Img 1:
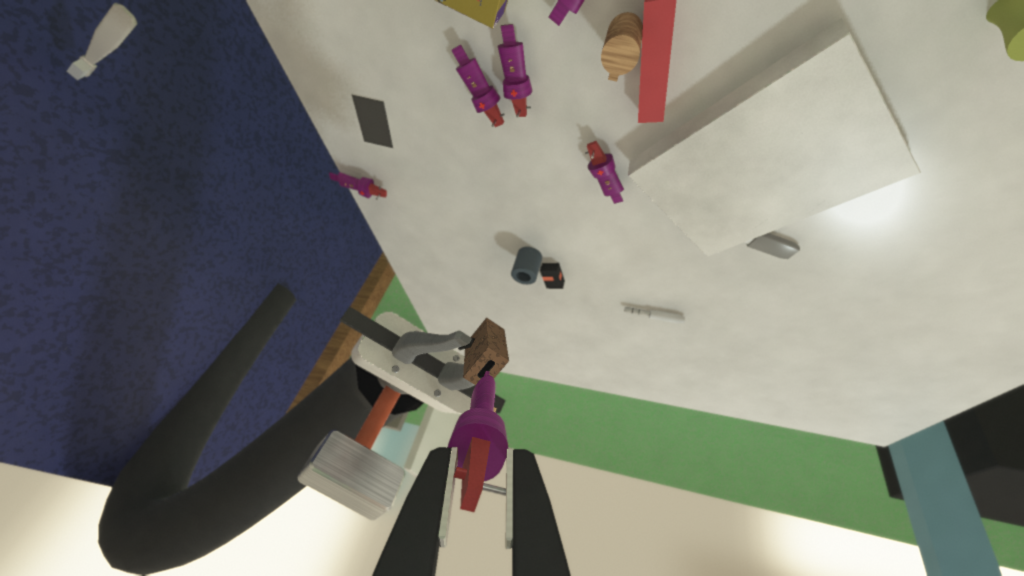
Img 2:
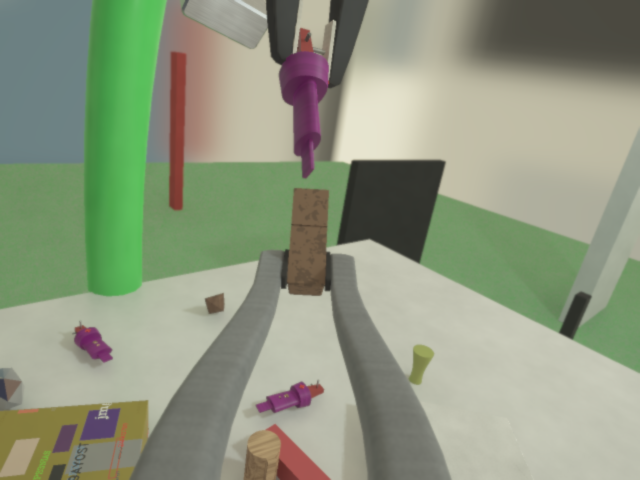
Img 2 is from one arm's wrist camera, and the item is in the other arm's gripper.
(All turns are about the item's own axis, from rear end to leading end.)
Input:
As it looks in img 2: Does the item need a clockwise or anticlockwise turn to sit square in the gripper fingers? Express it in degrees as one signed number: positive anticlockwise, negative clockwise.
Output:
-15

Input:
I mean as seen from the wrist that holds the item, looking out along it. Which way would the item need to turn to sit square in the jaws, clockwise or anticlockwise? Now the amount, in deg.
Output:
15 degrees anticlockwise

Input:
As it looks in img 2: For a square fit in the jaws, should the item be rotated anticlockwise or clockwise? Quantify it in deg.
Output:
15 degrees clockwise

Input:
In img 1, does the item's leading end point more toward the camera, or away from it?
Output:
away
